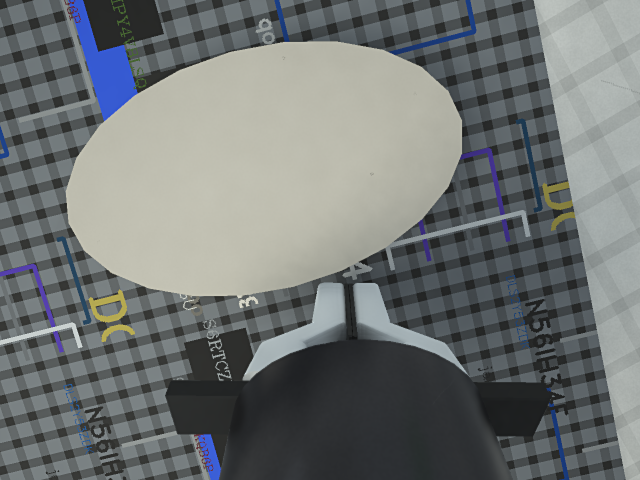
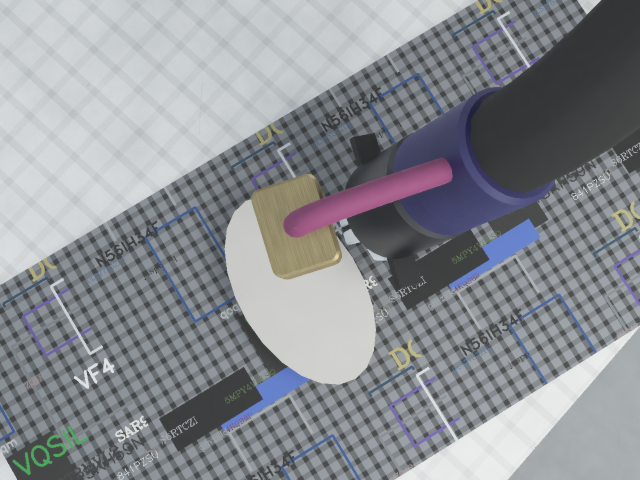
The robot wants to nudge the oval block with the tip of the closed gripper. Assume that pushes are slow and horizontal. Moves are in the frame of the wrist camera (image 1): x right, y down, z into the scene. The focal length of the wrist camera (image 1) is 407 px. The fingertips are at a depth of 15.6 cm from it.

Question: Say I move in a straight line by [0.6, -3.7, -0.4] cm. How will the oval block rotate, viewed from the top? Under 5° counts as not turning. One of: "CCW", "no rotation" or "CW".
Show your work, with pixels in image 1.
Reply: The push goes from [347, 302] to [364, 205].
In image 1, it goes mostly up.
The center of mass is at [265, 174].
The push's line passes right of the center of mass.
Pushing up, right of the center of mass, turns it counterclockwise.
Answer: CCW

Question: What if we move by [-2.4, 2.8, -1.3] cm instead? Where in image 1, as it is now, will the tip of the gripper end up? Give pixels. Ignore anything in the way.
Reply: [281, 388]

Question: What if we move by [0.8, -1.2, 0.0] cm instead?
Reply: [367, 270]

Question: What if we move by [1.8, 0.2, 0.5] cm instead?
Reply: [393, 304]
